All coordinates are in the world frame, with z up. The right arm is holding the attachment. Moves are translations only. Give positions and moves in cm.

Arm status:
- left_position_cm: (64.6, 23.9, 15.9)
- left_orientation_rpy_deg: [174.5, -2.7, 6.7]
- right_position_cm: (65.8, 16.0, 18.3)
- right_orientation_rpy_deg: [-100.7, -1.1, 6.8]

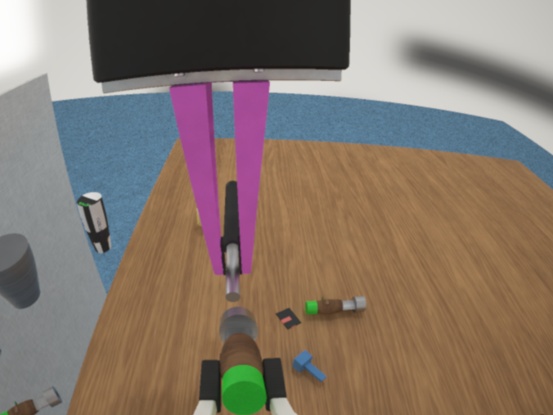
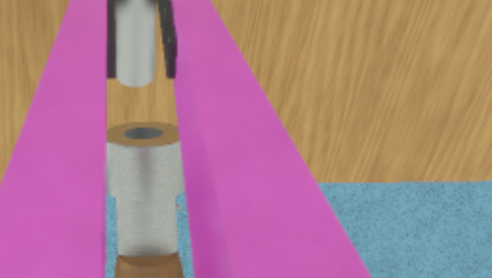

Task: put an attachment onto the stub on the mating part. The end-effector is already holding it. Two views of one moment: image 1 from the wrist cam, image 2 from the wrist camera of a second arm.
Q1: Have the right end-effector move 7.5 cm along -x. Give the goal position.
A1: (58.3, 16.0, 18.3)
